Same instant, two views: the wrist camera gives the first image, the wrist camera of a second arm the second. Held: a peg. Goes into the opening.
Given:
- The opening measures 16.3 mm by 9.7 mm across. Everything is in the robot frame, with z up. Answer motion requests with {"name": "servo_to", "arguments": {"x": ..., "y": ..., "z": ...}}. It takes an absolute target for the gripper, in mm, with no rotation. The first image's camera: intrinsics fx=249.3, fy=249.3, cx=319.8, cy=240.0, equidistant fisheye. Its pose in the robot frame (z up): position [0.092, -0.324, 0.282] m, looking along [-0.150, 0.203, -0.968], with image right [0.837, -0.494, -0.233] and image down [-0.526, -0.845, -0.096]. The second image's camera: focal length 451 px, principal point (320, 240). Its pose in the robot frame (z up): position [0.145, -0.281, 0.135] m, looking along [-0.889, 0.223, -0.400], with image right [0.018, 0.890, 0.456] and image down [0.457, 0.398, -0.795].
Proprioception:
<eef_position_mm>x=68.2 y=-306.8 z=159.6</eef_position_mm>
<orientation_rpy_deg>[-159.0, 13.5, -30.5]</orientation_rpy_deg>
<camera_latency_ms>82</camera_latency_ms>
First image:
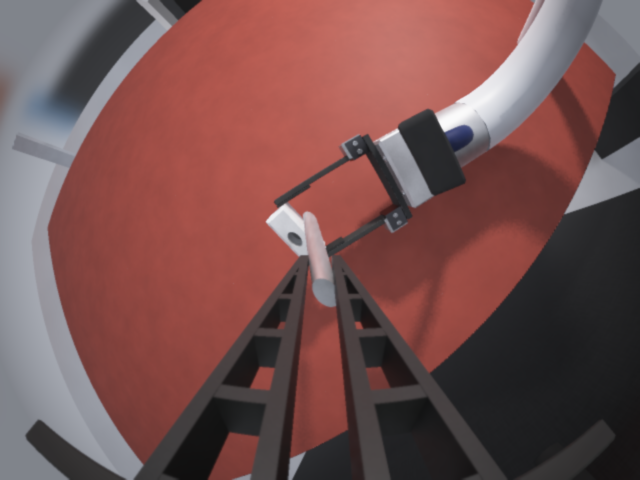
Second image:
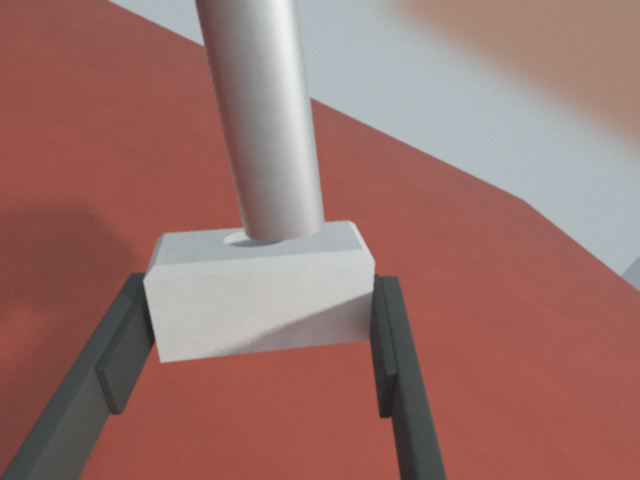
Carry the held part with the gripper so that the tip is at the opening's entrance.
{"name": "servo_to", "arguments": {"x": 46.2, "y": -308.7, "z": 143.8}}

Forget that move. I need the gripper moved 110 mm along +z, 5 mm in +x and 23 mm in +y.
{"name": "servo_to", "arguments": {"x": 73.2, "y": -283.8, "z": 269.6}}
